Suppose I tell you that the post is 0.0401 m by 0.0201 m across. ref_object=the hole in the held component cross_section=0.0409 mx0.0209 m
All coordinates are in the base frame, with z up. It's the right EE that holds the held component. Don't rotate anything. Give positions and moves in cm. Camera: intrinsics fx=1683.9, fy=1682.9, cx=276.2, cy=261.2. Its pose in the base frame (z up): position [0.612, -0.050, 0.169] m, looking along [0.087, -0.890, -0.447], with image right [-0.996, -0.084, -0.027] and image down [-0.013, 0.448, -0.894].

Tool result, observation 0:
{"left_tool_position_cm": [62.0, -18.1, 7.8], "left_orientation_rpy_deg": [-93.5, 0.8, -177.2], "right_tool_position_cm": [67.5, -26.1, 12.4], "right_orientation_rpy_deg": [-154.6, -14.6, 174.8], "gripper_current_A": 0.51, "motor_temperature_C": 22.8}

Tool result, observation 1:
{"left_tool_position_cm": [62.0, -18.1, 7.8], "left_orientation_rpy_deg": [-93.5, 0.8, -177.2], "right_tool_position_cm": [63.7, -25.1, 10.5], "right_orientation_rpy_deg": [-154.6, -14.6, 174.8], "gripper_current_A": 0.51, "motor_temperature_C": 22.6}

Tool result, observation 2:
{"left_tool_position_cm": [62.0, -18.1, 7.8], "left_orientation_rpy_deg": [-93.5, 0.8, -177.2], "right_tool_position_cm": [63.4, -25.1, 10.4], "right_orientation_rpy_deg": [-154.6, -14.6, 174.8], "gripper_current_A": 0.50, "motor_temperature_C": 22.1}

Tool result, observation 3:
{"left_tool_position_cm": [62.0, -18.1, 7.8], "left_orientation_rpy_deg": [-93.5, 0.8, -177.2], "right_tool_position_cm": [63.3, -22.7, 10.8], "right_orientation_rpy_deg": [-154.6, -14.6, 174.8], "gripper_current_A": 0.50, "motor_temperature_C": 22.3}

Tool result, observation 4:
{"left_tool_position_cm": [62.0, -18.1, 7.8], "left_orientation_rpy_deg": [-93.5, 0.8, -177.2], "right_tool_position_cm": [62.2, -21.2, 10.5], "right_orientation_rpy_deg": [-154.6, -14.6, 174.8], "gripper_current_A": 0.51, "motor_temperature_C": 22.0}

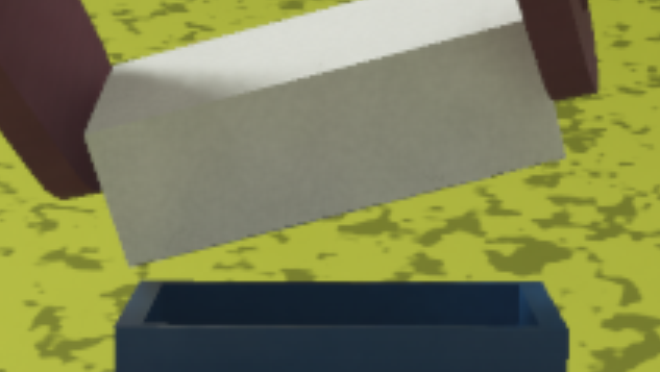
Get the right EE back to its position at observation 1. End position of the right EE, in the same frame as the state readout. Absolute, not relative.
[63.7, -25.1, 10.5]
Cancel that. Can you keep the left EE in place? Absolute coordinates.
[62.0, -18.1, 7.8]
